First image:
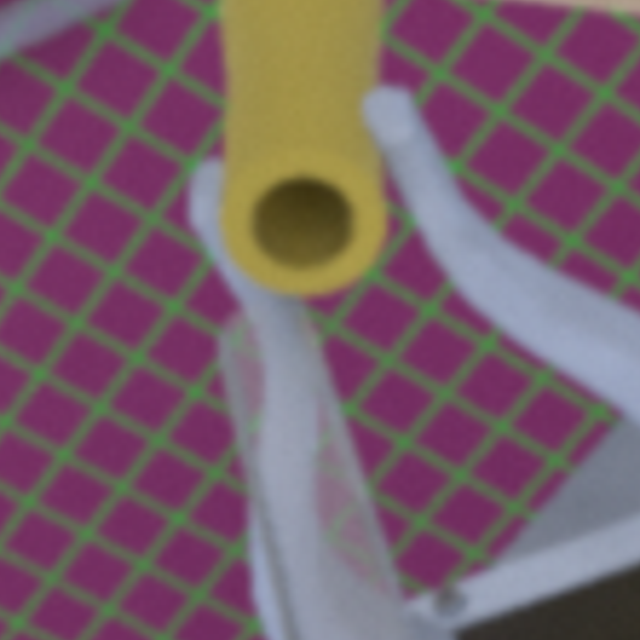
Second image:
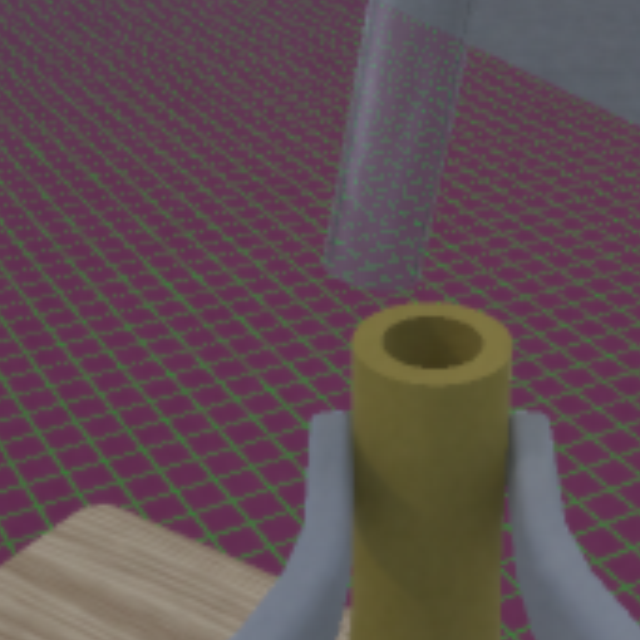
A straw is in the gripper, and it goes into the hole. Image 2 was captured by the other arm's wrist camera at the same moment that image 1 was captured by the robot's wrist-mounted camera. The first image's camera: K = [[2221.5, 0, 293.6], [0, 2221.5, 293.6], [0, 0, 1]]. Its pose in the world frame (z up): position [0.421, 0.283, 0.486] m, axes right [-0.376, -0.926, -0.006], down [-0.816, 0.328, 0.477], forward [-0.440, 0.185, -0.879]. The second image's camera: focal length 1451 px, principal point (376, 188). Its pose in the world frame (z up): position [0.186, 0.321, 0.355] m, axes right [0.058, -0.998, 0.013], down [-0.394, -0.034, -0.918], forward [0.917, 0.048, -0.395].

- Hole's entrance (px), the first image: (302, 223)
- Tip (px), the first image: (267, 347)
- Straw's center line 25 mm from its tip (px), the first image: (298, 457)
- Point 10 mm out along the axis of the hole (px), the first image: (303, 270)
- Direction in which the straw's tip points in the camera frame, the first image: [-0.12, -0.38, 0.92]
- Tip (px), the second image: (371, 269)
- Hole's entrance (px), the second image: (432, 341)
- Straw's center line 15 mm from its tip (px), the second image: (398, 131)
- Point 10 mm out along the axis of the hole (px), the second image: (434, 260)
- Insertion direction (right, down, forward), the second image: [-0.01, 0.91, 0.42]
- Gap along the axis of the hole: 12 mm
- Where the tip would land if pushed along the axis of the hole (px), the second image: (370, 368)
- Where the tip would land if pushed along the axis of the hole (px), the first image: (268, 289)

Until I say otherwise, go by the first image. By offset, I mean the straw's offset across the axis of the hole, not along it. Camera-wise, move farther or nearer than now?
Nearer

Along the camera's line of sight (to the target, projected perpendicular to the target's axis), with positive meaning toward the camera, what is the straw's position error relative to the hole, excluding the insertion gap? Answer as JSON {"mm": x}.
{"mm": -8}

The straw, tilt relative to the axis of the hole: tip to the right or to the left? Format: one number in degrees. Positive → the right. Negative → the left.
-7

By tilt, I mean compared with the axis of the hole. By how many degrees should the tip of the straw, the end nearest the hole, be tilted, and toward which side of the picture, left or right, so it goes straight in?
7° to the right

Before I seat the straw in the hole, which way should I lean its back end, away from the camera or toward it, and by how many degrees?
Away from the camera, by 8 degrees.

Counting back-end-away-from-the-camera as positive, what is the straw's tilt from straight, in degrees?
-8 degrees

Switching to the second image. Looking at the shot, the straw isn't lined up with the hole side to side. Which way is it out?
Left

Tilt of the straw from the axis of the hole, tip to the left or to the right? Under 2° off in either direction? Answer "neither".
Left

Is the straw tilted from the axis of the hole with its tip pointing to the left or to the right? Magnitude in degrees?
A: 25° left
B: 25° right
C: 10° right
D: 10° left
D
